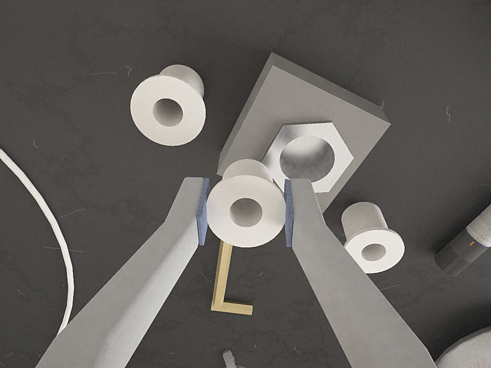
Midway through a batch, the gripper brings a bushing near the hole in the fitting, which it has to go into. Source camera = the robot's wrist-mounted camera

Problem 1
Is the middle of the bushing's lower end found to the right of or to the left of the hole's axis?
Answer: left

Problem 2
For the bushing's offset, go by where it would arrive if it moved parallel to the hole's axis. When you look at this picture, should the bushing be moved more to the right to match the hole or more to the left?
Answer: right

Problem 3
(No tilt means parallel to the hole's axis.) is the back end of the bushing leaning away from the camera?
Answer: no

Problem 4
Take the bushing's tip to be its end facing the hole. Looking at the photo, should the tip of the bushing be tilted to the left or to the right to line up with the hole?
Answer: To the right.

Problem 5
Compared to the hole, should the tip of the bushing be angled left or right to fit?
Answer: Right.

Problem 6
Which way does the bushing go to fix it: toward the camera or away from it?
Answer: Toward the camera, 3.1 mm.

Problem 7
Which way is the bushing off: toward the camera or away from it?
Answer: Away from the camera, 3.1 mm.

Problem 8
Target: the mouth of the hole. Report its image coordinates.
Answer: [307, 160]

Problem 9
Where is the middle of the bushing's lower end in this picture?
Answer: [247, 183]

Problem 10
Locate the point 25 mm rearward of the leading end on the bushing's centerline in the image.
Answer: [246, 210]

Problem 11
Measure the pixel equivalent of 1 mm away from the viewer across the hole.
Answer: 2.0

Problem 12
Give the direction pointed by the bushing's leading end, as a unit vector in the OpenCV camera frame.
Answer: [0.02, -0.40, 0.92]

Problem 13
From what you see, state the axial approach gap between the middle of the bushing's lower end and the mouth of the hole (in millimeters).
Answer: 9.4 mm

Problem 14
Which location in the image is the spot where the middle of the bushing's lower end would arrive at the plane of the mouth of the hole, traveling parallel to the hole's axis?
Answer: [248, 171]
